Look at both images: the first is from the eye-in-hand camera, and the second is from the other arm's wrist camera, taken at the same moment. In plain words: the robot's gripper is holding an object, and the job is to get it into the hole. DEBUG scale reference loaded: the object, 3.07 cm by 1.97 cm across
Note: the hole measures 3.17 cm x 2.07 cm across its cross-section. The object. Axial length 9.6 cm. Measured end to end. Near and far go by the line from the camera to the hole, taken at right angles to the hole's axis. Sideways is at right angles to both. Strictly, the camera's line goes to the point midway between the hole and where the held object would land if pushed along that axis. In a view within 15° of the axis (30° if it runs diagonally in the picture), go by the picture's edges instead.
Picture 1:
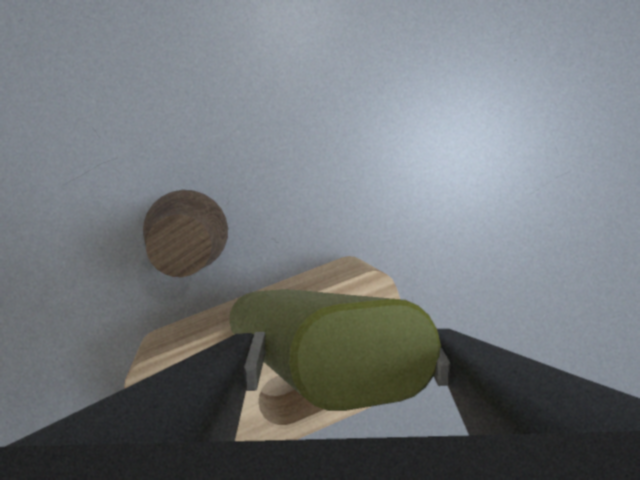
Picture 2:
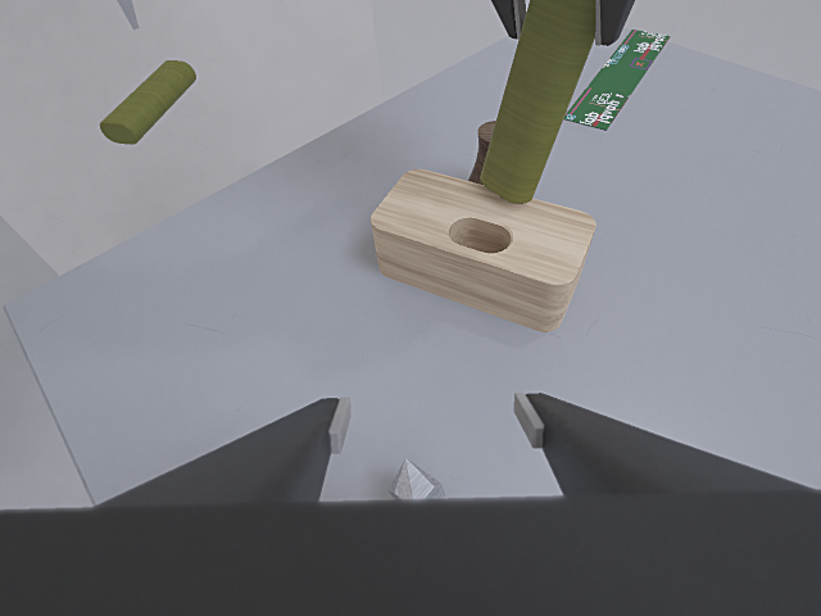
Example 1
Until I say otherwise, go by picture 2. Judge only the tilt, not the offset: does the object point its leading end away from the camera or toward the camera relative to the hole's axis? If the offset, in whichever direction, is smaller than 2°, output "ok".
Toward
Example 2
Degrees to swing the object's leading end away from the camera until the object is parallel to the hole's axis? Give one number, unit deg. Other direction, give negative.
6
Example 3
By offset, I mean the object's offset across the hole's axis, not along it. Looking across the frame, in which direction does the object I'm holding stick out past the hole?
To the right.
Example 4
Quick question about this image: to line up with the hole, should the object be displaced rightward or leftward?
It should be displaced leftward.
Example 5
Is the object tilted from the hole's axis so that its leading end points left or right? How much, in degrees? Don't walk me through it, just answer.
Left, 11°
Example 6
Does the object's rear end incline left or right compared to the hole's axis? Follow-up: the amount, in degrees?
Right, 11°
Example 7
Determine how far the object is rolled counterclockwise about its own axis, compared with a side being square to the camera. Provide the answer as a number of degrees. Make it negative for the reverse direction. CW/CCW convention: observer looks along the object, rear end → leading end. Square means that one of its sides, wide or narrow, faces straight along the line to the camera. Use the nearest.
-27
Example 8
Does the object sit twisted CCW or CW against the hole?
It sits twisted 17° CW.
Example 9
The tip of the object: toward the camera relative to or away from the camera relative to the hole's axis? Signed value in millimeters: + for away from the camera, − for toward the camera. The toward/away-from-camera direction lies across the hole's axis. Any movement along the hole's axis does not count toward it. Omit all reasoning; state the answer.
32.1
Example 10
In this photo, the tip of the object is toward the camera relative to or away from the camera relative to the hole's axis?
Away
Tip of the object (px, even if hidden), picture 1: (270, 317)
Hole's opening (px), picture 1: (298, 395)
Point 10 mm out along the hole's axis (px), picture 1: (303, 406)
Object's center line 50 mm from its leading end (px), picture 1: (306, 330)
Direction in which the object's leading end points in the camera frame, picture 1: [-0.29, 0.07, 0.95]
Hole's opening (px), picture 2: (479, 233)
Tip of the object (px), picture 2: (505, 188)
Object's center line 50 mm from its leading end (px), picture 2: (536, 95)
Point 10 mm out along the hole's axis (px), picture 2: (480, 218)
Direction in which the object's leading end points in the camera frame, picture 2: [-0.13, 0.65, 0.75]
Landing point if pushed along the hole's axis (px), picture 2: (505, 192)
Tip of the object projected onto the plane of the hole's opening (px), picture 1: (270, 315)
